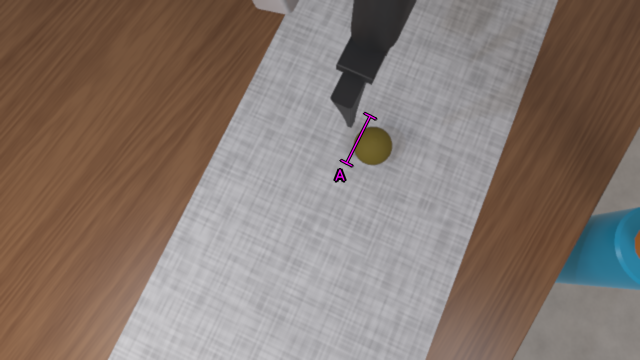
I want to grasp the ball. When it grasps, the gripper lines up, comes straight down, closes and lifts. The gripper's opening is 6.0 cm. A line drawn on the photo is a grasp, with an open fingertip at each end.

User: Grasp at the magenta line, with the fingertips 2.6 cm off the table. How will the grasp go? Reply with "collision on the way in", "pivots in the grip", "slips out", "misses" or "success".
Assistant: slips out
